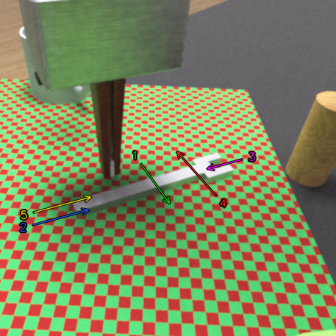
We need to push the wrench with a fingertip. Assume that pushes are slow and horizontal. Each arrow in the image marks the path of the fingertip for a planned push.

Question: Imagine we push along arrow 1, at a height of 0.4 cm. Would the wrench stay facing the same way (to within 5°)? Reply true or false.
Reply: false
